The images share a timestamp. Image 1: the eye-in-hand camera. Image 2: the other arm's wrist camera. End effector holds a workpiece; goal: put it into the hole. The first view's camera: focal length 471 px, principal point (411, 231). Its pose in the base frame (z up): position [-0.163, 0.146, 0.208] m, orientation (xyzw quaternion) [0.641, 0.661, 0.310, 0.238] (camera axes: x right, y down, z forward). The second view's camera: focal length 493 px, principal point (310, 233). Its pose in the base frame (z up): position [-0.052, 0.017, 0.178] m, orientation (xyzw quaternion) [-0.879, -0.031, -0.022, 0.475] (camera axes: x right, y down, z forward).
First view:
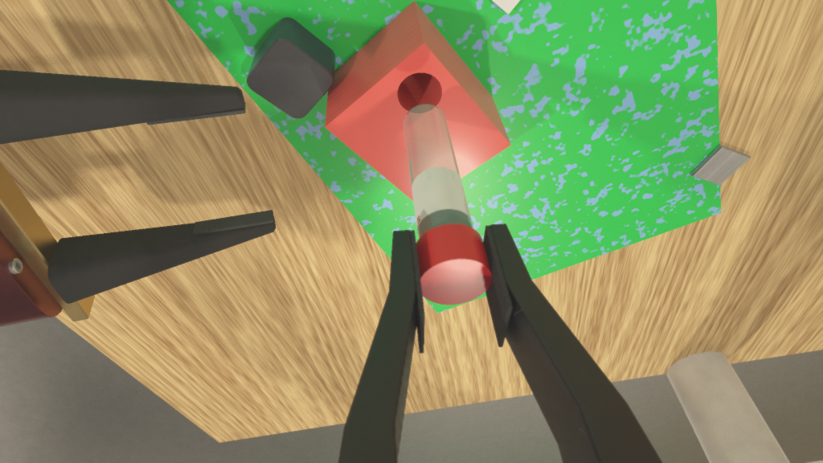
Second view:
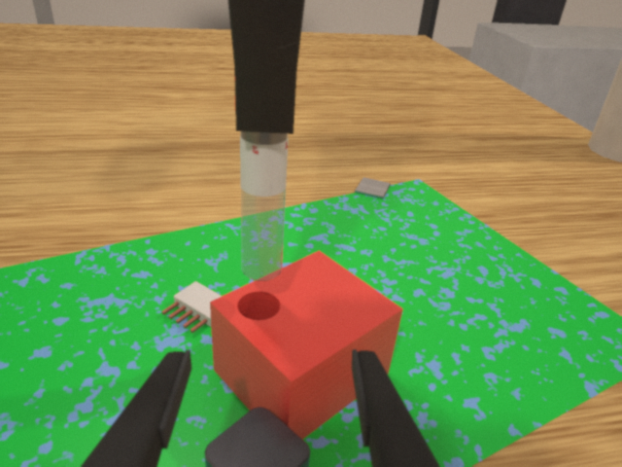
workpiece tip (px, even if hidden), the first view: (424, 121)
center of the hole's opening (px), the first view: (419, 93)
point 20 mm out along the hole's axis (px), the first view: (425, 121)
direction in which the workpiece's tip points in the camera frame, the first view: [-0.09, -0.71, 0.69]
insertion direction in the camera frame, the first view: [-0.08, -0.71, 0.69]
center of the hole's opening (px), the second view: (259, 305)
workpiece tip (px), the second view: (261, 269)
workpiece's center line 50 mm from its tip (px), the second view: (263, 151)
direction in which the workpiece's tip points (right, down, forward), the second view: [-0.07, 0.84, 0.54]
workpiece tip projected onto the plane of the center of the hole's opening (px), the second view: (261, 305)
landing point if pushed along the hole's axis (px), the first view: (419, 95)
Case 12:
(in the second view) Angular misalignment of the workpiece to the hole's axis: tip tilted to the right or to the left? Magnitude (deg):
0.0°
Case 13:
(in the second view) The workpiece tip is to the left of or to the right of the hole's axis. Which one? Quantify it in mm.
right, 0.9 mm
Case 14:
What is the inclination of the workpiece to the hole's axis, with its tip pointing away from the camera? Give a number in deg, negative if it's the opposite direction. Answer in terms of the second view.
-0.3
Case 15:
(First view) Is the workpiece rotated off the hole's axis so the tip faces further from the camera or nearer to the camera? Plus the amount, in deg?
0.0°
